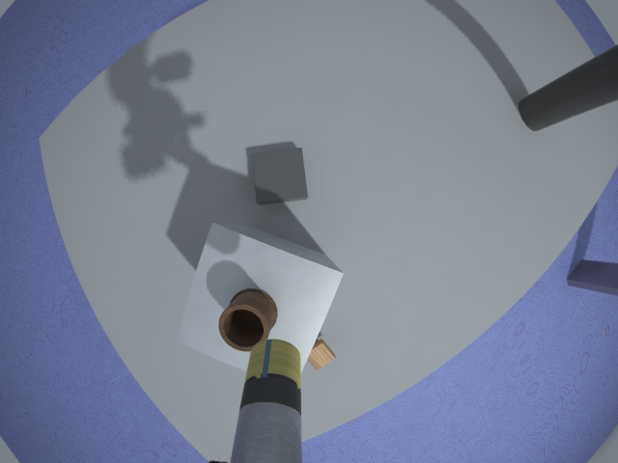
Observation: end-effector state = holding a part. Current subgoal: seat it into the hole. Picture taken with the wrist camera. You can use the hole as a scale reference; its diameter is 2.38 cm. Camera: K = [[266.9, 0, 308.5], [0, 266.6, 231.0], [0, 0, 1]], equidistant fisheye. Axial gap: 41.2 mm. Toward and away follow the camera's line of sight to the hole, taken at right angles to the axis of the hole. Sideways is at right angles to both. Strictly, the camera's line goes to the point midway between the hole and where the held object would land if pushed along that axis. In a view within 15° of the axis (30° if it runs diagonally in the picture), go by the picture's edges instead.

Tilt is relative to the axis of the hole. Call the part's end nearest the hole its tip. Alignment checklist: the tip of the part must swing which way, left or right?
right
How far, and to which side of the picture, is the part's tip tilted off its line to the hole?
7° to the left
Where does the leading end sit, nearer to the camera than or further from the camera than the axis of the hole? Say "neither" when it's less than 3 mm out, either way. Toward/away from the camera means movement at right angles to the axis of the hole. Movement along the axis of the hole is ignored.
Nearer
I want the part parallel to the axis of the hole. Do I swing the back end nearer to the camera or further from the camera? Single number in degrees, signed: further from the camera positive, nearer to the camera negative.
-17
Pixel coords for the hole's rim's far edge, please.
(237, 345)
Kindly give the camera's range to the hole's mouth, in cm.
15.8 cm
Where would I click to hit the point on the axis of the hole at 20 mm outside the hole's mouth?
(235, 342)
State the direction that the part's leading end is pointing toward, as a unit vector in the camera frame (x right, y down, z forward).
[-0.03, -0.32, 0.95]
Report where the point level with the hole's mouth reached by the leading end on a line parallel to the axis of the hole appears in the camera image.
(282, 323)
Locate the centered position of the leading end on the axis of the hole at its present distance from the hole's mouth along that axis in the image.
(224, 361)
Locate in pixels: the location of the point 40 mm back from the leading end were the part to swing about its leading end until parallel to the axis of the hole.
(263, 415)
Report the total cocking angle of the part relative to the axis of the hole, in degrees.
18°
